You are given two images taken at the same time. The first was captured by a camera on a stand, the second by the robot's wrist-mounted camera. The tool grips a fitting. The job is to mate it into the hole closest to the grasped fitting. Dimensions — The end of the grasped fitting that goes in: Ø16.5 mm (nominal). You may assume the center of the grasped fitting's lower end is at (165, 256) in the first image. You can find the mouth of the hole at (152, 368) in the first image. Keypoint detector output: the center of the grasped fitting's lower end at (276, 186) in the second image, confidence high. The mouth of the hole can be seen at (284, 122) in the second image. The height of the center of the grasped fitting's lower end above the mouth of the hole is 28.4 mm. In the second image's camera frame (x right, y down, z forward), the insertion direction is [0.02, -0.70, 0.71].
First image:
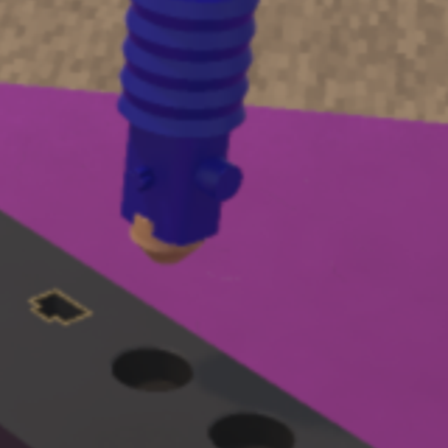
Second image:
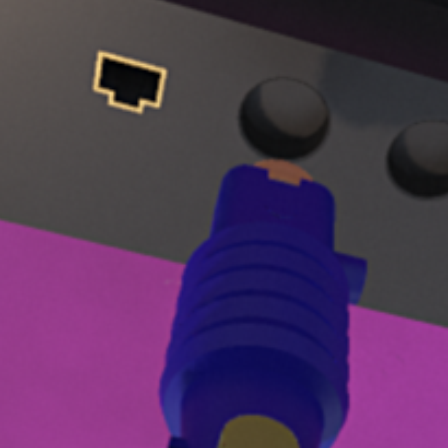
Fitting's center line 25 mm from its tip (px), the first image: (176, 154)
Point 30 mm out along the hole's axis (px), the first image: (161, 253)
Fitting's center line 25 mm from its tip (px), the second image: (269, 259)
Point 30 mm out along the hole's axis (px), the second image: (276, 200)
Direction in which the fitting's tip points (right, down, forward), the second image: [0.01, -0.67, 0.74]
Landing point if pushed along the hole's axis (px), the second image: (284, 113)
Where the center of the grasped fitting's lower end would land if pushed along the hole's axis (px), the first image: (157, 364)
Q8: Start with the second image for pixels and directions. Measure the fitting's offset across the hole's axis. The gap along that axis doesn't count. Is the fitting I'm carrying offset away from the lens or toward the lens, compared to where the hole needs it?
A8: It's offset toward the lens.
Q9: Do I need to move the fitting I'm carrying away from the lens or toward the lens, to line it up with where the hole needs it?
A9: I need to move it away from the lens.
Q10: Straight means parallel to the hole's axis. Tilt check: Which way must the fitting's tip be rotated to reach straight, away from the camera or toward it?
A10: The tip must be rotated 2.4° toward the camera.
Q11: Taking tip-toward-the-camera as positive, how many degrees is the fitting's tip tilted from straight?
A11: -2.4 degrees
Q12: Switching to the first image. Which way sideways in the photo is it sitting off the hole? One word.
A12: right
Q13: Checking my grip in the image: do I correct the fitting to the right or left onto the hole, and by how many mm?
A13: Left, 1.0 mm
